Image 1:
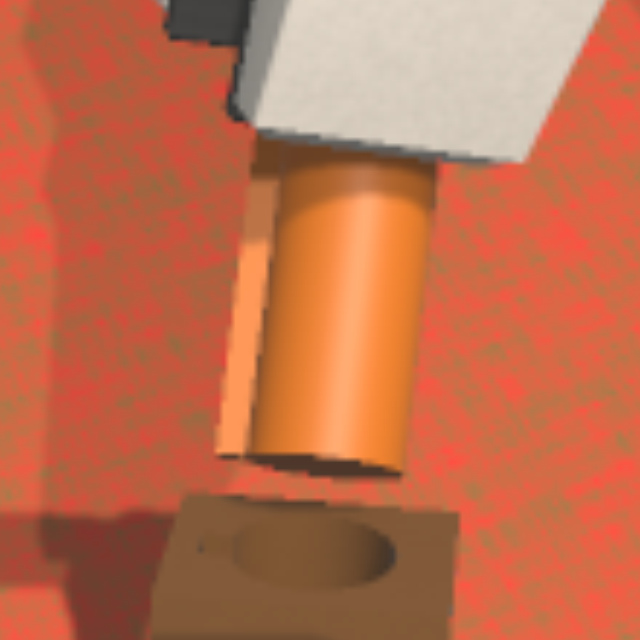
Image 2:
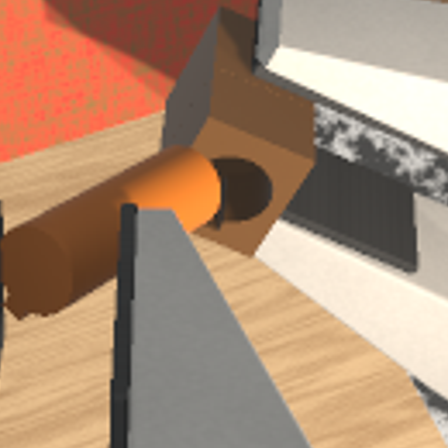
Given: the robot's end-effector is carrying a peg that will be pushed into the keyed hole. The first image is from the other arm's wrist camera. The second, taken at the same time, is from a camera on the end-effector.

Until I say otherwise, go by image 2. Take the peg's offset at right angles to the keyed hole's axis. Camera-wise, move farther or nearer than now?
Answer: Farther

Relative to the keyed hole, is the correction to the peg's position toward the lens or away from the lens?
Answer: Away from the lens

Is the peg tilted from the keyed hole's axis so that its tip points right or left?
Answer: right

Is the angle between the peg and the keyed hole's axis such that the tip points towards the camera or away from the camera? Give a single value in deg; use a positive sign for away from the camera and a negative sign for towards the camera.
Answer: +15

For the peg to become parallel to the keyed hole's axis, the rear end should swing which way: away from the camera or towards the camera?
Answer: away
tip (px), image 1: (324, 467)
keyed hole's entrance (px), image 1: (312, 551)
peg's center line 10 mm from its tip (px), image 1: (343, 300)
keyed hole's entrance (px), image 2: (231, 189)
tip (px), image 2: (185, 185)
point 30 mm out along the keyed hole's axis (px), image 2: (217, 380)
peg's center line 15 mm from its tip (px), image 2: (109, 228)
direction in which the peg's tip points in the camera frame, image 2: [0.58, -0.22, 0.78]
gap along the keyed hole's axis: 2.7 mm
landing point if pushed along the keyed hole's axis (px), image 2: (186, 170)
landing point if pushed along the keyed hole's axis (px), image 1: (322, 508)

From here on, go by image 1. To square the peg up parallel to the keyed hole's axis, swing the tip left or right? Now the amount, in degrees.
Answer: right, 4 degrees

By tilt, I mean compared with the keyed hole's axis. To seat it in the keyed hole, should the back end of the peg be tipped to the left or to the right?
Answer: left
